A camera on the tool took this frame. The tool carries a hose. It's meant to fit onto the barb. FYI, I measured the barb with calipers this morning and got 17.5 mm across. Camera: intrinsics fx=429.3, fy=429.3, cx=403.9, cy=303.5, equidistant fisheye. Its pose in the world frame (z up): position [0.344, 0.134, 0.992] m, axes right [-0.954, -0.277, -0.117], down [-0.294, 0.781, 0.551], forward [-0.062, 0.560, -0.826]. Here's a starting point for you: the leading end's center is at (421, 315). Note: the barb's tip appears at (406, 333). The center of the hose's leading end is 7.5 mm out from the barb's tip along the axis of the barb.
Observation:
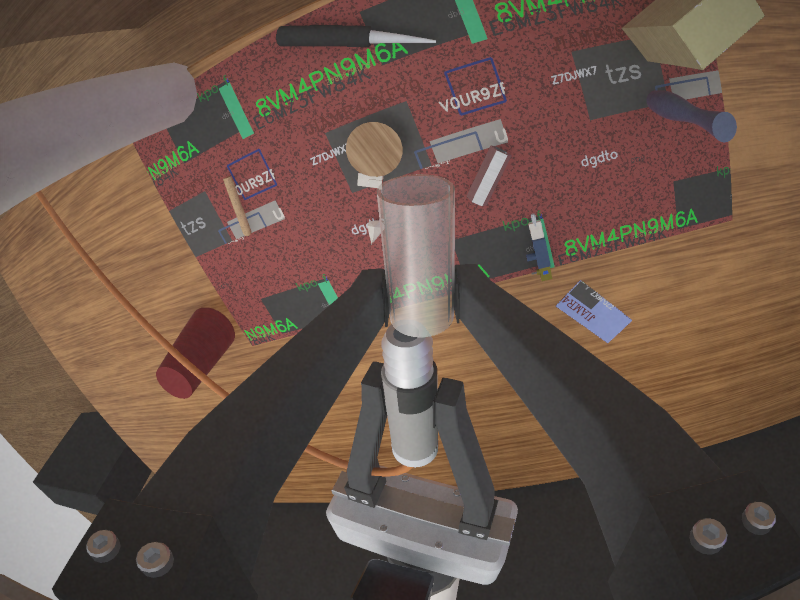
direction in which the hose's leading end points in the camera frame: [0.06, 0.77, 0.63]
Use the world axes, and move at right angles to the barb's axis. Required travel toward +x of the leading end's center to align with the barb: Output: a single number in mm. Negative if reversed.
5.1
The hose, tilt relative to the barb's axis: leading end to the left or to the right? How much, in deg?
0 degrees
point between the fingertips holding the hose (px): (420, 284)
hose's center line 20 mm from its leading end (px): (419, 263)
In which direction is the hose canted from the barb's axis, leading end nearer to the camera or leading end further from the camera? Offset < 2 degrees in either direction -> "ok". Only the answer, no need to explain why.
ok
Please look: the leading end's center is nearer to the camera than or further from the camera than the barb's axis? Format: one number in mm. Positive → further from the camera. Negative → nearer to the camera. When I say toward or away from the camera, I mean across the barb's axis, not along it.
-0.6
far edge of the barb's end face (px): (405, 319)
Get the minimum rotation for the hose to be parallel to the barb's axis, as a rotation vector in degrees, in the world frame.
[0, 0, 0]
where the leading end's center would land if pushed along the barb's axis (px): (422, 333)
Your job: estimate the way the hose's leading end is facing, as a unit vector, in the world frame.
[-0.32, 0.94, -0.10]
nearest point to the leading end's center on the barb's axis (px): (404, 315)
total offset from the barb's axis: 5.4 mm
